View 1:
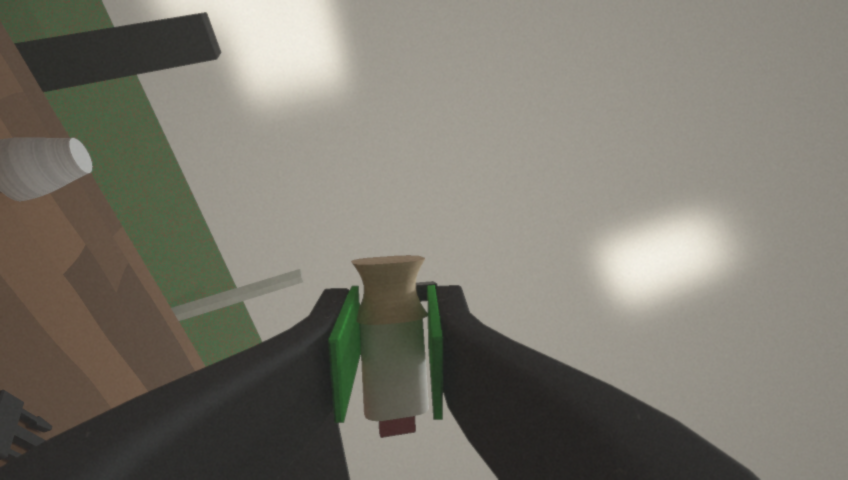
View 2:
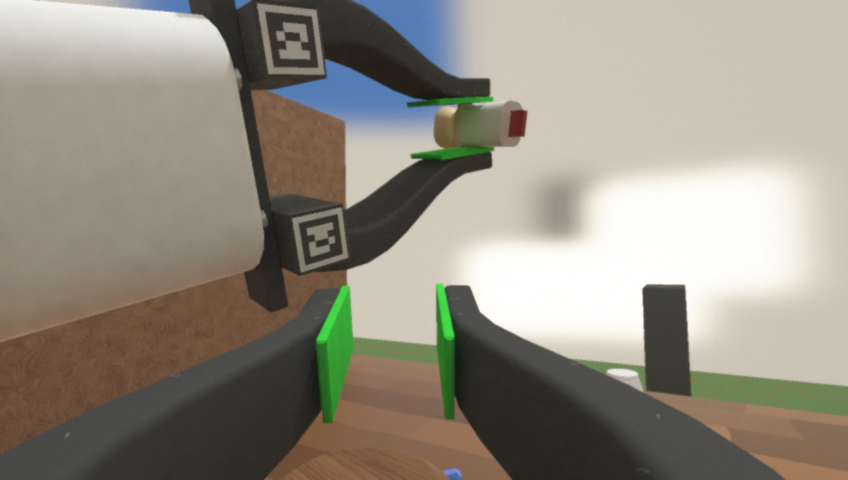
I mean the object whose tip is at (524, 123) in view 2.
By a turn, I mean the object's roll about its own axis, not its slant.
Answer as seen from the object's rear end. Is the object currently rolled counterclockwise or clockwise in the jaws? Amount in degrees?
11° counterclockwise
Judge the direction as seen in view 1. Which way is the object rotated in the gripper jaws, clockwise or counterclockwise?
Counterclockwise
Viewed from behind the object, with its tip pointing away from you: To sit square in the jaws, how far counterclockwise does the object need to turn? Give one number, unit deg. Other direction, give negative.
-11
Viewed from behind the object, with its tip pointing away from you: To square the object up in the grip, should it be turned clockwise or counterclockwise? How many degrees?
11° clockwise
